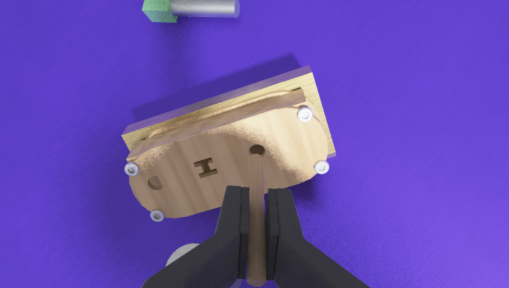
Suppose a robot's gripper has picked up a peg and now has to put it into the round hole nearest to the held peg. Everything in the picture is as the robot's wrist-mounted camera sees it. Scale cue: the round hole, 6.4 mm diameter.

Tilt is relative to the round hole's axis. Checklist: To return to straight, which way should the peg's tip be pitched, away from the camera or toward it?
The tip should be pitched 18° away from the camera.
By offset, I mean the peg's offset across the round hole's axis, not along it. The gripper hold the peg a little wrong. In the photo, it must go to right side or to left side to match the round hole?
Right side
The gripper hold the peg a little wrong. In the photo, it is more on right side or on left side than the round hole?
Left side
